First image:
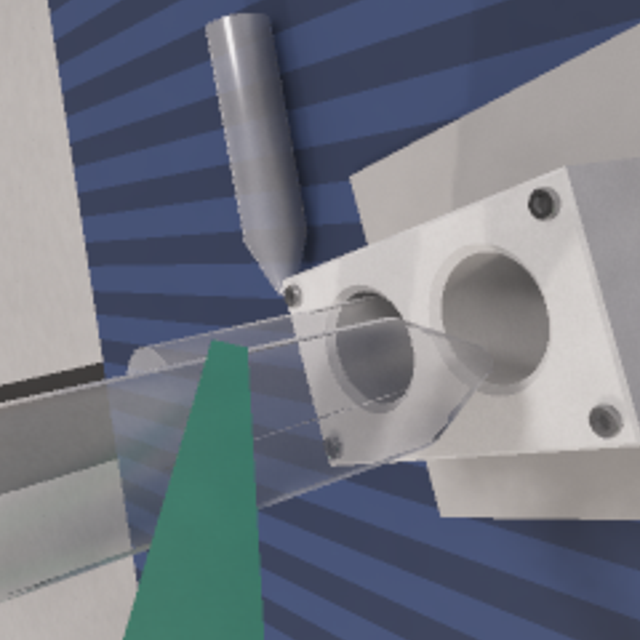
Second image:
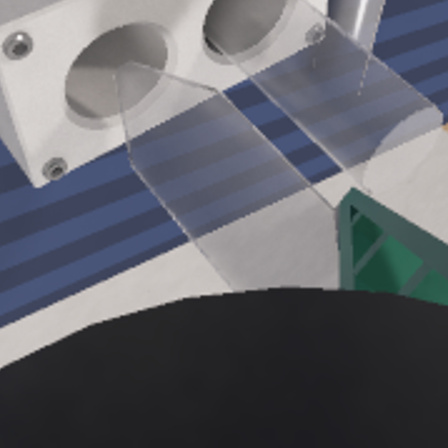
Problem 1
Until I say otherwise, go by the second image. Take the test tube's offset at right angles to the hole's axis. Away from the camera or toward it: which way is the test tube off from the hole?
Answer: toward
